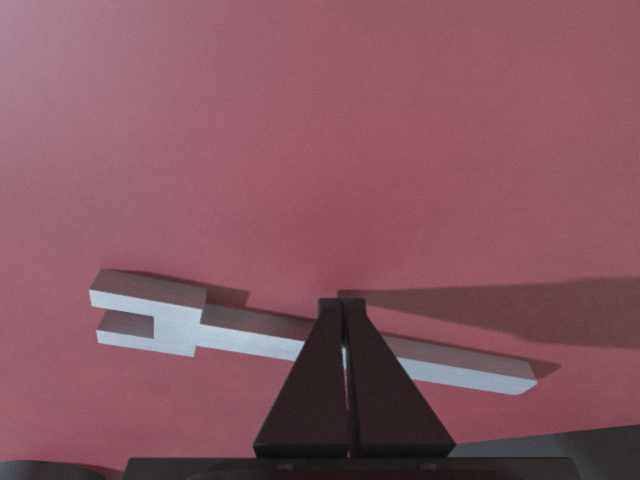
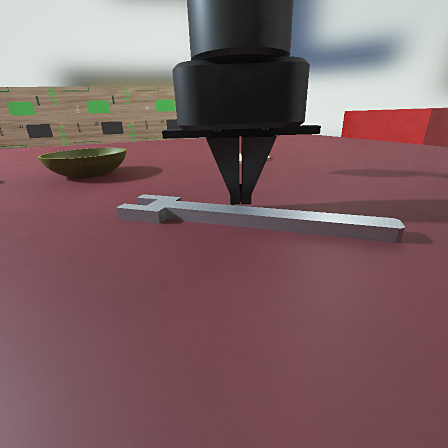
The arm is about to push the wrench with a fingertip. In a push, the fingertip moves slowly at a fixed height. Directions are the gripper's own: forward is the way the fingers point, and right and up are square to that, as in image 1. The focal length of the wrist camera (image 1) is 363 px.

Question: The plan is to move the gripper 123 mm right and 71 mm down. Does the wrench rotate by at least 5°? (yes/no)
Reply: no

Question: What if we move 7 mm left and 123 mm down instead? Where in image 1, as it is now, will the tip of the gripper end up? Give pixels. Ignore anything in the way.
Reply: (319, 421)
